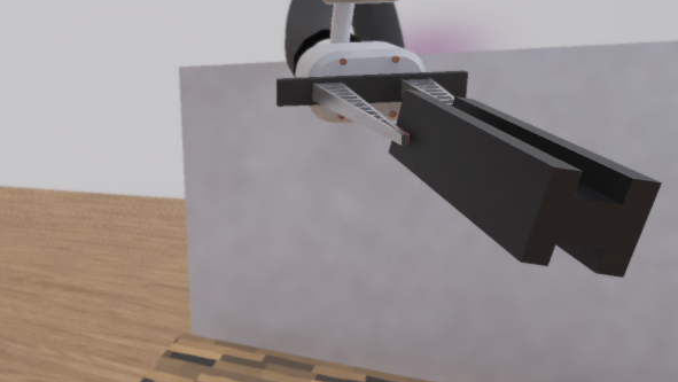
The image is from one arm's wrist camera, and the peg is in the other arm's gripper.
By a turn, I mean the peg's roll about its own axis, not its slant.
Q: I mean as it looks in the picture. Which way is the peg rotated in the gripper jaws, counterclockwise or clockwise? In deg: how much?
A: clockwise, 11.3°

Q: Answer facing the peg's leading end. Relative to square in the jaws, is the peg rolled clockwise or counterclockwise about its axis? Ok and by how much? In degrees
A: clockwise, 11.3°
